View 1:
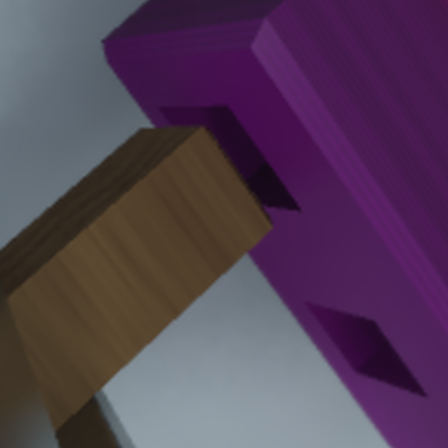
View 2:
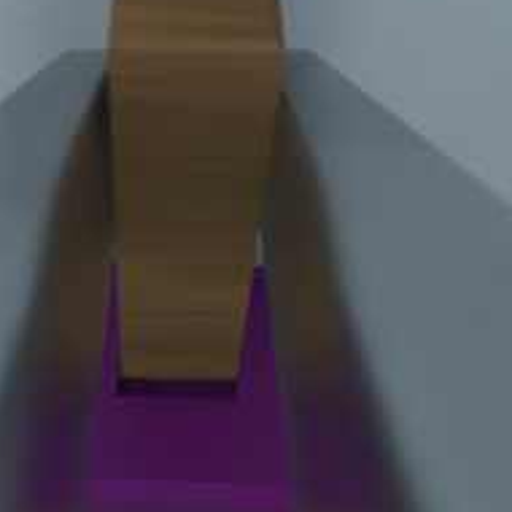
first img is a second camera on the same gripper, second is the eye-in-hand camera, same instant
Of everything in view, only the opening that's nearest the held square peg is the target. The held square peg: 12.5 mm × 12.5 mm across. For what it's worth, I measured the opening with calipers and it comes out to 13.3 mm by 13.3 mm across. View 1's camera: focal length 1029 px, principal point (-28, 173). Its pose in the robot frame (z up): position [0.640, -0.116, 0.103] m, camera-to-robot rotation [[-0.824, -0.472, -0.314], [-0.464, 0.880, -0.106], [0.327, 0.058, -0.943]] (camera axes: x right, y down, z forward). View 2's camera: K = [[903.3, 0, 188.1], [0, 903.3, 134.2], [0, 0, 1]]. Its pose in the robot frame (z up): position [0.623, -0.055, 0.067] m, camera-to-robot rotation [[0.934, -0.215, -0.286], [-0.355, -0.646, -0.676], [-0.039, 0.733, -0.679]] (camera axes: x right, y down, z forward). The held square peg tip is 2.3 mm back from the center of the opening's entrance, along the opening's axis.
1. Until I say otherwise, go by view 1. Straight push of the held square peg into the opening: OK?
No. Roll the held square peg 2 degrees clockwise, as seen from its back end. Then push it straight in.
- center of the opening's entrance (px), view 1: (226, 156)
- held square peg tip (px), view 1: (209, 171)
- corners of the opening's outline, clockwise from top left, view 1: (157, 106), (228, 105), (303, 211), (225, 200)
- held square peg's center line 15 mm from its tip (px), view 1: (101, 267)
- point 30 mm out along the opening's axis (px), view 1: (11, 362)
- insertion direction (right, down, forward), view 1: [0.73, -0.65, 0.21]
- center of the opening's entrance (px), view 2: (179, 344)
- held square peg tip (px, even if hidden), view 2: (179, 331)
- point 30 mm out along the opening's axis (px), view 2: (176, 176)
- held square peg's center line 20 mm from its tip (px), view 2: (184, 224)
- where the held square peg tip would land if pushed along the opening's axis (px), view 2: (179, 341)
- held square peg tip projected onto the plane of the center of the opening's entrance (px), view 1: (224, 156)
